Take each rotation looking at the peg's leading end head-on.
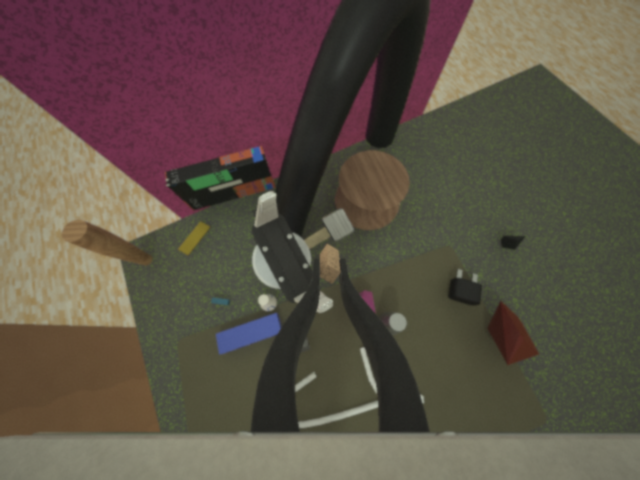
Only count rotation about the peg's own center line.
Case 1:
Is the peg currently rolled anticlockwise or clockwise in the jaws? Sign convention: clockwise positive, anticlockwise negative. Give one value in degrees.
-32
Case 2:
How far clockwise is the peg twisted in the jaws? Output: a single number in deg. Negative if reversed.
-32
